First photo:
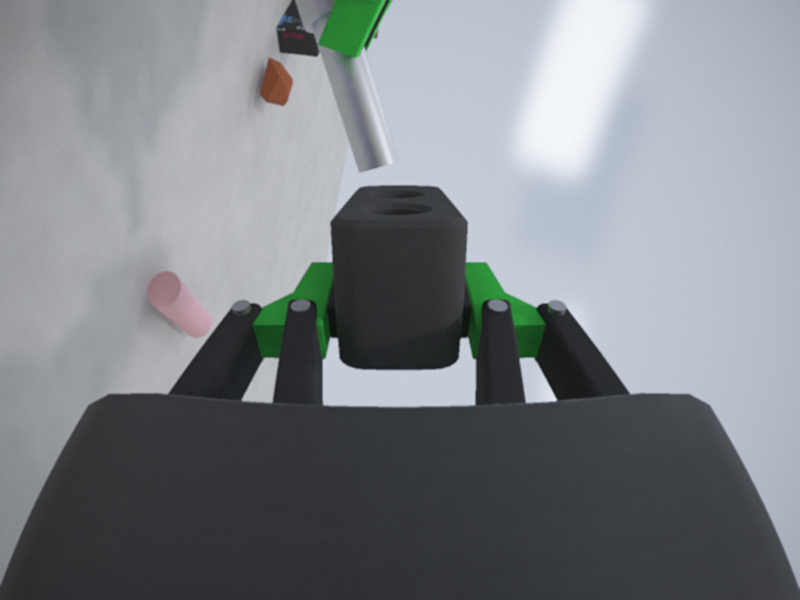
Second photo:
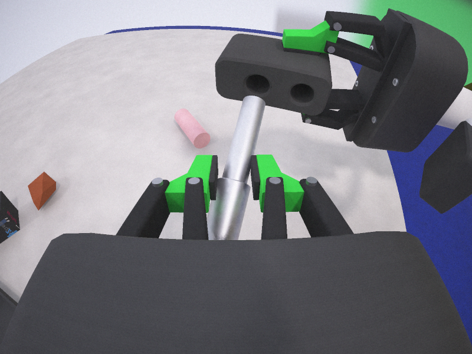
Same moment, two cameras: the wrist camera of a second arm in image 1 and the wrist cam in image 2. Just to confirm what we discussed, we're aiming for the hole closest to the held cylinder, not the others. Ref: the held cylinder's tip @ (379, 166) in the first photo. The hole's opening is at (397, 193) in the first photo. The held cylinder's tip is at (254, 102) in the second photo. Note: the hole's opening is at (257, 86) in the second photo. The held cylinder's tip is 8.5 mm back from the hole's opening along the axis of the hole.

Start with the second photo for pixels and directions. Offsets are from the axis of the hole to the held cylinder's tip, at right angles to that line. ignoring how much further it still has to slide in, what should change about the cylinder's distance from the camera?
make it closer
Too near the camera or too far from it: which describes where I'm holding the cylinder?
Too far from it.
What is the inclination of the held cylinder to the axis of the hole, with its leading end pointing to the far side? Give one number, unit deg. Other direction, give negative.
-16
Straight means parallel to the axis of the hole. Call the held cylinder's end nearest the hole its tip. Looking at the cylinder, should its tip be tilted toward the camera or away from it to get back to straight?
away
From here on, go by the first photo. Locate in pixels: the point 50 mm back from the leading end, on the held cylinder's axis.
(330, 14)
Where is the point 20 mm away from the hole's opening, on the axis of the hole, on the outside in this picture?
(397, 127)
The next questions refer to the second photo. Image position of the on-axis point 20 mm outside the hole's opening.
(249, 108)
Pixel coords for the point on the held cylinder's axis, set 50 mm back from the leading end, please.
(232, 188)
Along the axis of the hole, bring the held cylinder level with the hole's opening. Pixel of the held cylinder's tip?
(257, 93)
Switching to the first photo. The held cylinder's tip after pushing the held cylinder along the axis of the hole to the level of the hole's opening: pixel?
(379, 194)
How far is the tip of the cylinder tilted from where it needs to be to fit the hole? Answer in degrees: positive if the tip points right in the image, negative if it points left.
+17°
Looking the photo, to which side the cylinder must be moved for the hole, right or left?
Right
